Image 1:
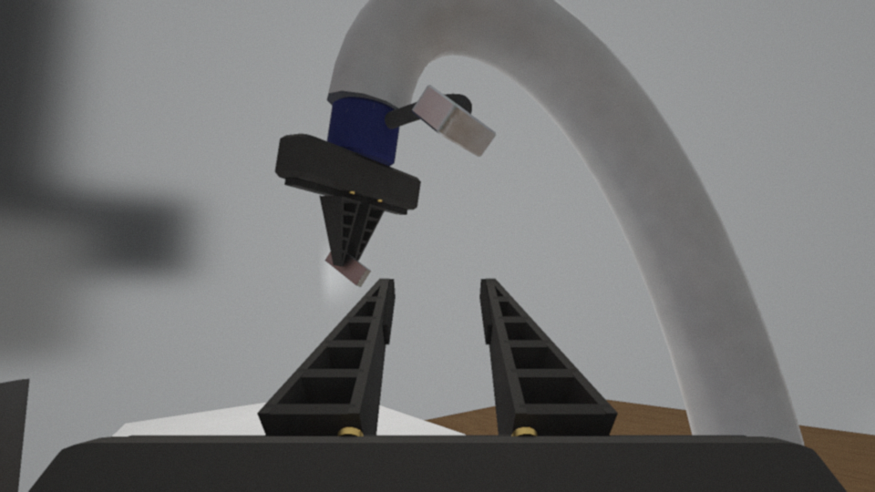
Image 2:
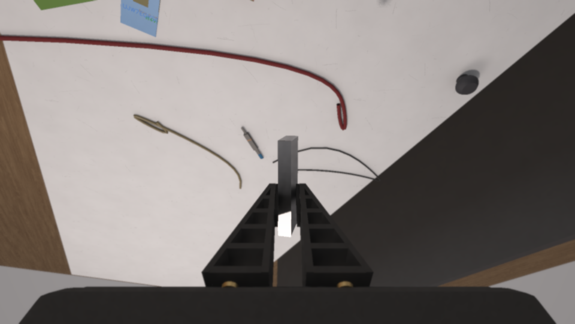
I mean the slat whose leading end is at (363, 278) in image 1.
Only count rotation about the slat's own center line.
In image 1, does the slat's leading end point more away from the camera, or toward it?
toward
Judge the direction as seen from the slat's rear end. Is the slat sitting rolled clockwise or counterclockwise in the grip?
counterclockwise
